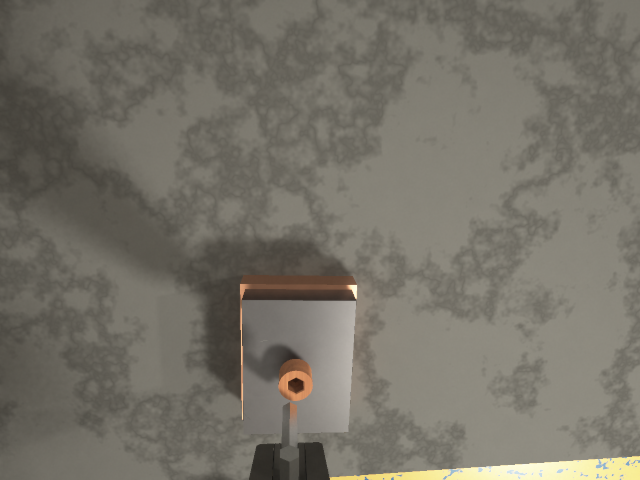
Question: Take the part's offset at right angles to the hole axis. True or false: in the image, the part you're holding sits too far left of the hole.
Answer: True

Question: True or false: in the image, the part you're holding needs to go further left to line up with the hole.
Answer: False

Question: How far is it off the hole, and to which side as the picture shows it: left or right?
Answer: 2.2 mm to the left

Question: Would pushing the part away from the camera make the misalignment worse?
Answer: Yes

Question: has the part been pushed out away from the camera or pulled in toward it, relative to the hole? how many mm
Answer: pushed out away from the camera, 8.2 mm
